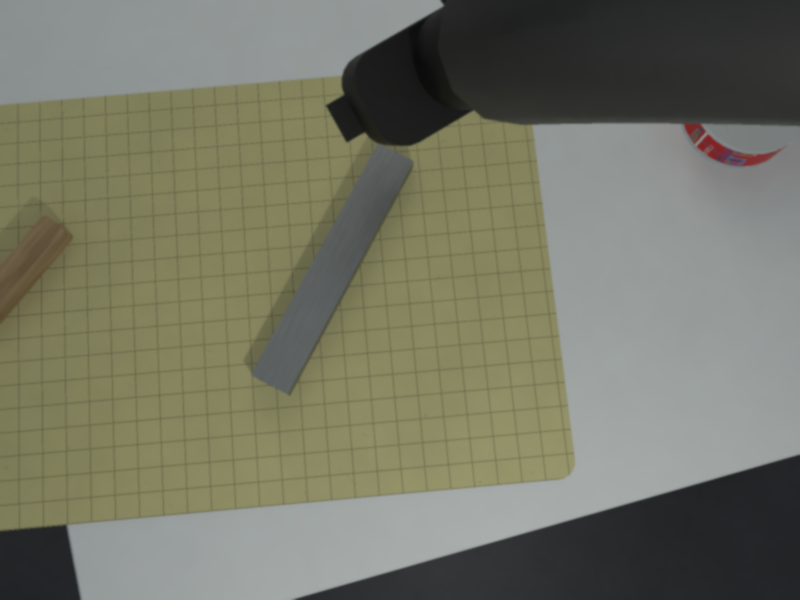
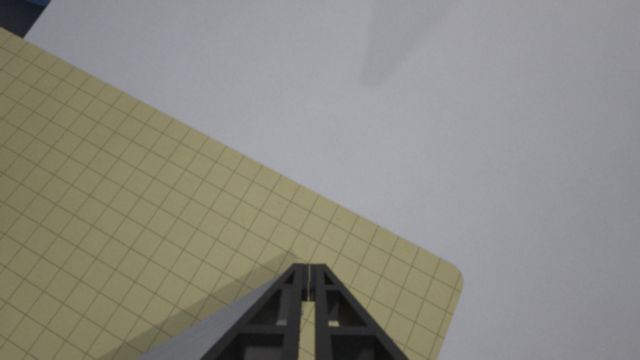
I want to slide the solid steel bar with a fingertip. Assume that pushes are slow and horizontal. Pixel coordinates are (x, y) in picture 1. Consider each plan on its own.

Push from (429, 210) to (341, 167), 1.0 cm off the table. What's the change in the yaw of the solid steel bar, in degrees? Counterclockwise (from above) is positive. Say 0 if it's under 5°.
25

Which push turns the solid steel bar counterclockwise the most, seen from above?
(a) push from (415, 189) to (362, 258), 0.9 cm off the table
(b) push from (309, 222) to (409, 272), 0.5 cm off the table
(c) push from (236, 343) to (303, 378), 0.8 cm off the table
(c)

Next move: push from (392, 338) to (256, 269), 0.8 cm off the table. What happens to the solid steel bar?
It slides, and turns clockwise by about 35° (seen from above).

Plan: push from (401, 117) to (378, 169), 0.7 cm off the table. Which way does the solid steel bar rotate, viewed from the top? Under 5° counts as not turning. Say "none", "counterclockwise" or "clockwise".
none

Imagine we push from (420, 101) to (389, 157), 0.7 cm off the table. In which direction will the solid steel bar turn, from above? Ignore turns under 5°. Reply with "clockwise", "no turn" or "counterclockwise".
no turn
